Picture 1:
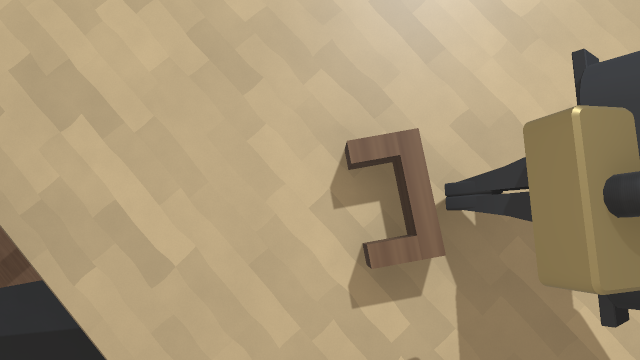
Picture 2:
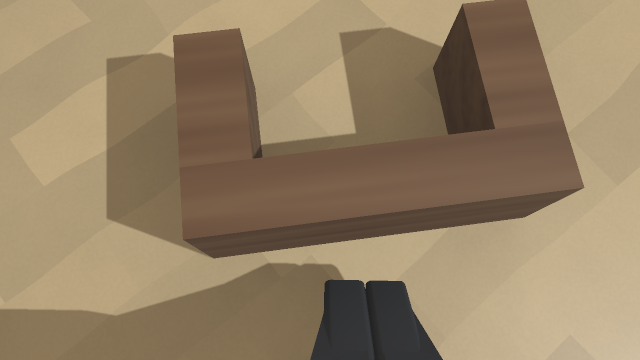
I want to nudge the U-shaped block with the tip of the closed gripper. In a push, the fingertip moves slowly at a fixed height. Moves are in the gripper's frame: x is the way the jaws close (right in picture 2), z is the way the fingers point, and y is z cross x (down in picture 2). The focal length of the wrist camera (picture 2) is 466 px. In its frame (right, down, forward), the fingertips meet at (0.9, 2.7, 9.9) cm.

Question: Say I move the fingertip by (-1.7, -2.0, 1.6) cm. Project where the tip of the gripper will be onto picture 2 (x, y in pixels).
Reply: (288, 189)

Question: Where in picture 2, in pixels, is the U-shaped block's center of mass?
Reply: (366, 155)

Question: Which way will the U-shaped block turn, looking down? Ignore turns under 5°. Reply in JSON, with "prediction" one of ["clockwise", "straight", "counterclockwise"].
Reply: {"prediction": "clockwise"}

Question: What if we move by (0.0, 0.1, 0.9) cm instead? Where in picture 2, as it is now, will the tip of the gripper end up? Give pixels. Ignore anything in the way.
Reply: (360, 284)
